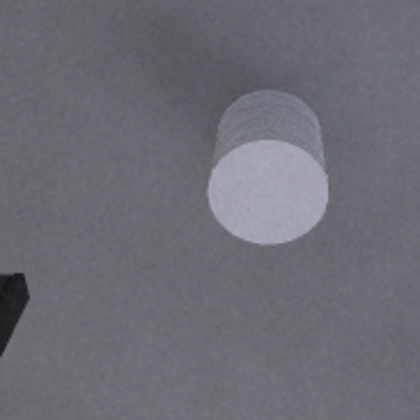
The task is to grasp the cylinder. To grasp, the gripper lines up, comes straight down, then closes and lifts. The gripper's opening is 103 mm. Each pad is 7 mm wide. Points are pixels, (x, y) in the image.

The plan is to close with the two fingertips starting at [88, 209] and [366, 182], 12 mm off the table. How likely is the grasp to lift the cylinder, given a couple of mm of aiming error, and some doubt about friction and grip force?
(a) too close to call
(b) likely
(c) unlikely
a
